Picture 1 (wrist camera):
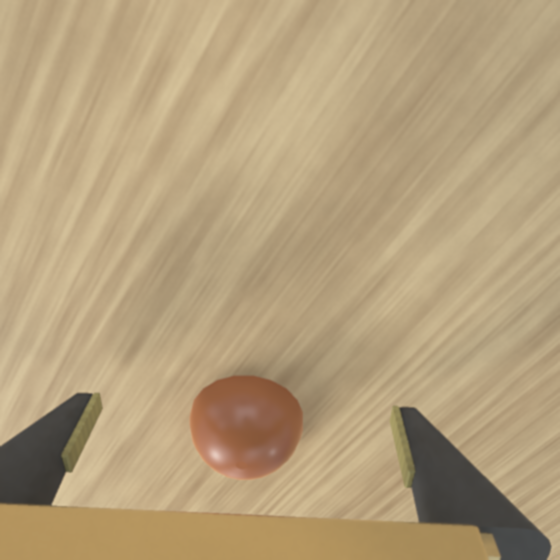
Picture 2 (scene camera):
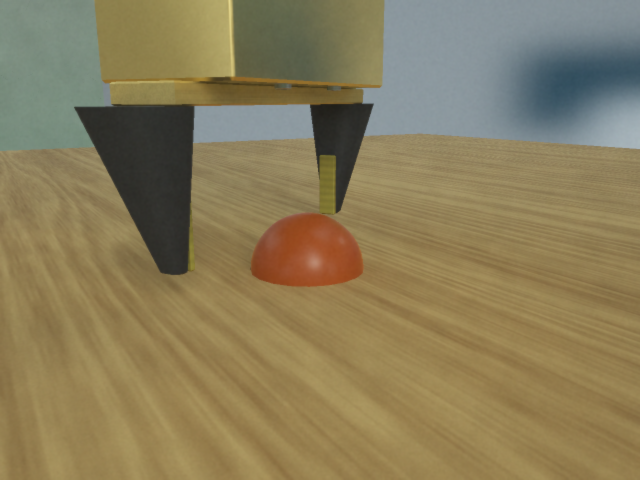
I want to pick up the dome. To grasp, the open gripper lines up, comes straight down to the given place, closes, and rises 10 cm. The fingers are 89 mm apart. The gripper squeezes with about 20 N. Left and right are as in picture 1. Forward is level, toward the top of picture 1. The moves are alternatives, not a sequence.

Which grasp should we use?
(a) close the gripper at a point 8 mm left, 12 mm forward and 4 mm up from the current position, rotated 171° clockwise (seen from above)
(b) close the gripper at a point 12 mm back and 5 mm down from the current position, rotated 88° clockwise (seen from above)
(b)
